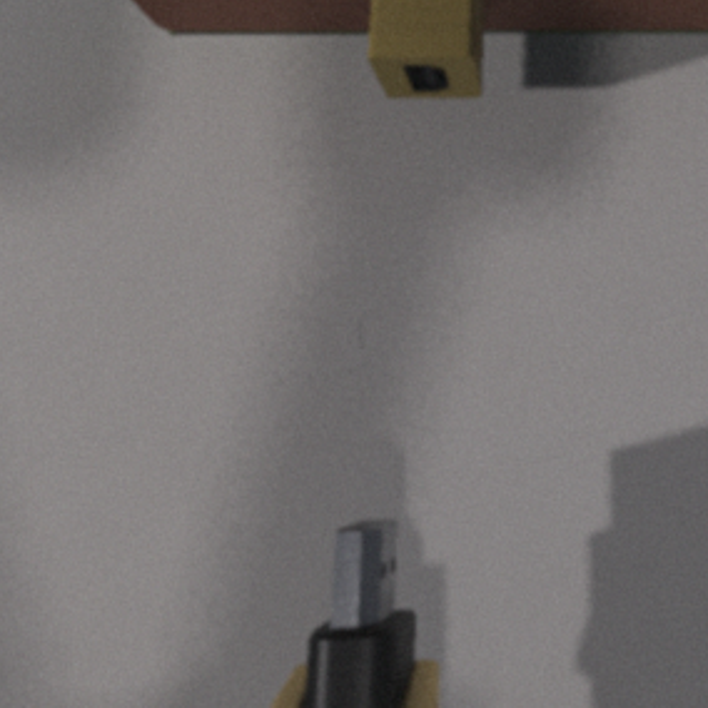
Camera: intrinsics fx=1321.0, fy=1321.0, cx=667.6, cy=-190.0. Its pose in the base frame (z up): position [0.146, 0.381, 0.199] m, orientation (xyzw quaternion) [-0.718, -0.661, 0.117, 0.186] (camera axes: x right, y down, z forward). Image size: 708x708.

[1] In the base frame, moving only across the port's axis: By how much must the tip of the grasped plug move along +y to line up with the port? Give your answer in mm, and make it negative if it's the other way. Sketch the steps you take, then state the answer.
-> Move right ≈ 3.9 mm, along [0.07, 0.99, -0.11]
Move farther from the camera ≈ 6.6 mm, along [-0.01, -0.11, -0.99]
y: 3.9 × 0.99 + 6.6 × -0.11 = 3.1 mm
=> 3.1
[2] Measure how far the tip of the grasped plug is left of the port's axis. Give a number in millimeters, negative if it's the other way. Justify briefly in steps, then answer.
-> Leading end at [369, 523], port at [427, 79]
Gap along the axis ≈ 50.1 mm
Pushed straight in, it lands at [397, 65]
Its miss has a component of 30.9 px left
Scale that way ≈ 8.03 px/mm
Offset = 30.9 / 8.03 = 3.8 mm
=> 3.8
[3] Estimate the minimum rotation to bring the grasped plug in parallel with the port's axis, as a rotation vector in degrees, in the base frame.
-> [0, 0, -1]
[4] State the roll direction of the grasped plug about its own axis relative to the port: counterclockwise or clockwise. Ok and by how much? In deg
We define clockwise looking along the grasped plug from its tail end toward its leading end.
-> counterclockwise, 3°
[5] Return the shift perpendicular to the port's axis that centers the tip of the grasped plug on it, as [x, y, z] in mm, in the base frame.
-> [0.2, 3.1, -7.0]
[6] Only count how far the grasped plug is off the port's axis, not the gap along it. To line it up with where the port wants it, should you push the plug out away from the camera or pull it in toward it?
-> Push out
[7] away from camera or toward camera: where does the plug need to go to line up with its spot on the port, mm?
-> away from camera, 6.6 mm
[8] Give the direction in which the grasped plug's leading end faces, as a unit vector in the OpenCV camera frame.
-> [-0.04, -0.91, 0.42]
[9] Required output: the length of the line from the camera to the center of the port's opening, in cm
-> 17.7 cm
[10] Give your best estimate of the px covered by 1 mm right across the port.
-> 7.9
